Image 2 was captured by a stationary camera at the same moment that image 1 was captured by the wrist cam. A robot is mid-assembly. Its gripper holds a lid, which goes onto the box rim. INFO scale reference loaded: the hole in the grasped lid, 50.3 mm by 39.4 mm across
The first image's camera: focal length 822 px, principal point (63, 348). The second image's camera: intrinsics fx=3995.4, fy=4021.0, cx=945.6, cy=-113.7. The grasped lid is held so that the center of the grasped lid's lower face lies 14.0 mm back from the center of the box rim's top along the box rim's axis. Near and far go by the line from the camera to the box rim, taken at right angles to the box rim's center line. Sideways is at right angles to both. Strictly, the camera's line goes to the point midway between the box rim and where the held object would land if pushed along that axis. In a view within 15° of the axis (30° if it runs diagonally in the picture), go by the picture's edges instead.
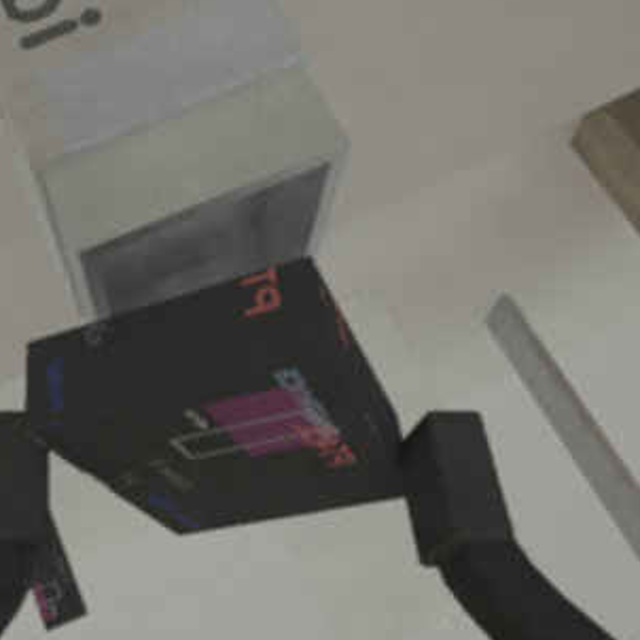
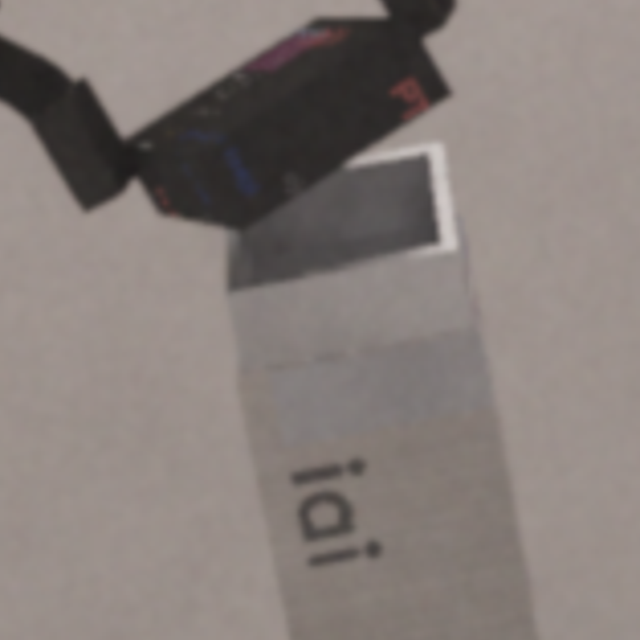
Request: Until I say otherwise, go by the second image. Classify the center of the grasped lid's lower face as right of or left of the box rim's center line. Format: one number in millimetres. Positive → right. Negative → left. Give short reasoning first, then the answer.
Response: Leading end at (303, 157), box rim at (337, 215)
Gap along the axis ≈ 14.0 mm
Pushed straight on, it lands at (318, 233)
Its miss has a component of 22.2 px left
Scale that way ≈ 5.97 px/mm
Offset = 22.2 / 5.97 = 3.7 mm
Answer: -3.7

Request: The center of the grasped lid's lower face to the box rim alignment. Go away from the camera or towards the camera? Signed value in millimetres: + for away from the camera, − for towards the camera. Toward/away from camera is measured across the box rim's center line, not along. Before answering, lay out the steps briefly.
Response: The second image: leading end at (303, 157), box rim at (337, 215)
The first image: leading end at (226, 380), box rim at (210, 281)
Let g be the gap along the axis, d the offset away from the second image's camera, and s the offset to the right in the second image
s ≈ -3.7 mm
In the second image it looks 10.6 mm out along the axis: 0.93 g + 0.37 d = 10.6
In the first image it looks 15.1 mm out along the axis: 0.92 g - 0.39 d + 0.07 s = 15.1
Solving: g = 14.0 mm, d = -6.4 mm
Answer: 6.4

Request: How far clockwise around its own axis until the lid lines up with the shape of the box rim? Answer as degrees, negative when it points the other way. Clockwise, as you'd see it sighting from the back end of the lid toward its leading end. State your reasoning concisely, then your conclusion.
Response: Across its leading end, its midline runs from (198, 224) to (405, 91)
Matched to the box rim, that would run from (194, 218) to (412, 96)
So it's rolled about 21° counterclockwise
Answer: 21

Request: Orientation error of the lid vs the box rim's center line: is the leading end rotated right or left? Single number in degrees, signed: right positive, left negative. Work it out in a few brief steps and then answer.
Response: Leading end at (303, 157)
10 mm back along its center line: (273, 106)
If it were straight, that would be at (292, 102)
The difference has a component of 19.4 px left
At about 6.07 px/mm, that's 19.4 / 6.07 = 3.2 mm
Its back end leans asin(3.2 / 10) = 19° that way, so its leading end points right
Answer: 19

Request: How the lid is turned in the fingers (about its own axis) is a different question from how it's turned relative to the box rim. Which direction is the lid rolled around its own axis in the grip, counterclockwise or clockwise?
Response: counterclockwise

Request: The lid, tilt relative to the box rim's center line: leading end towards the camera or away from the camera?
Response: towards

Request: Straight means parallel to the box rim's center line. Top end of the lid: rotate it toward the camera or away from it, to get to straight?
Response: Toward
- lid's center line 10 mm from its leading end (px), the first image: (233, 438)
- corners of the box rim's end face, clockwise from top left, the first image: (78, 252), (351, 141), (303, 301), (111, 379)
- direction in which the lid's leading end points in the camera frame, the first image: [0.00, -0.86, 0.50]
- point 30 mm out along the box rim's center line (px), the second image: (305, 51)
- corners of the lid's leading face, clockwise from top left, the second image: (159, 216), (360, 87), (454, 94), (240, 233)
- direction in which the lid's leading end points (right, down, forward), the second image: [0.47, 0.86, 0.20]
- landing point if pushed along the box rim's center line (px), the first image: (190, 306)

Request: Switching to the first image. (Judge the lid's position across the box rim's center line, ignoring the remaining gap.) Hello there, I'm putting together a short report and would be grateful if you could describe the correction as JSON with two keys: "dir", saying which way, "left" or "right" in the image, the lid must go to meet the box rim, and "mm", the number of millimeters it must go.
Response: {"dir": "right", "mm": 4.7}
